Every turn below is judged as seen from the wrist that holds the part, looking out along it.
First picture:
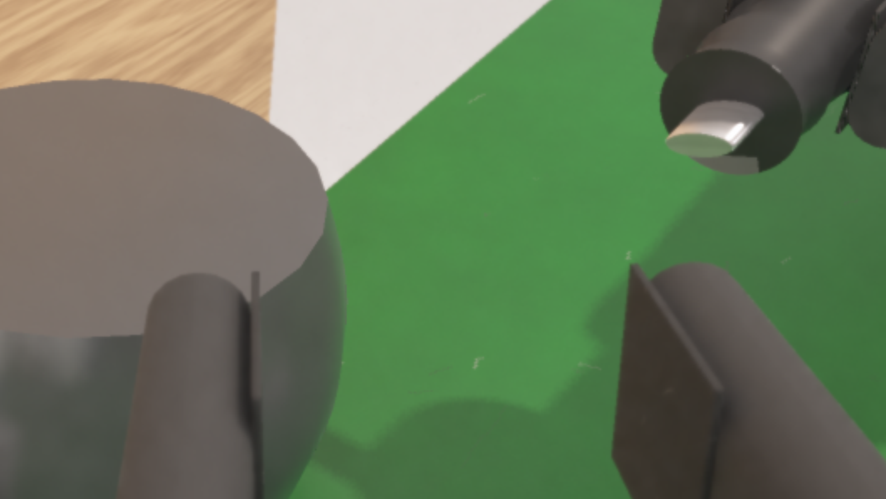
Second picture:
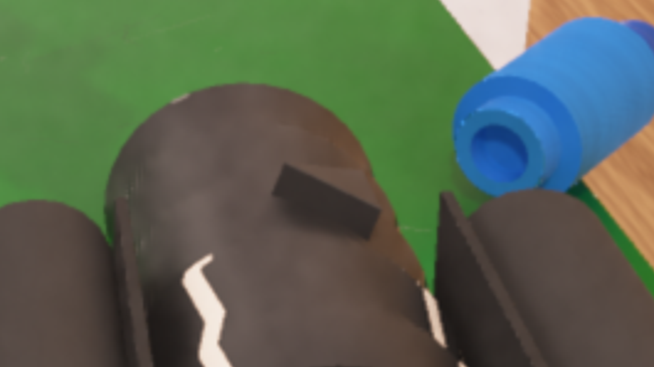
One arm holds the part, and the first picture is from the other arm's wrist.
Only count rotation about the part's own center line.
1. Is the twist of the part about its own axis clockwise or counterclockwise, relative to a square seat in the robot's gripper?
clockwise
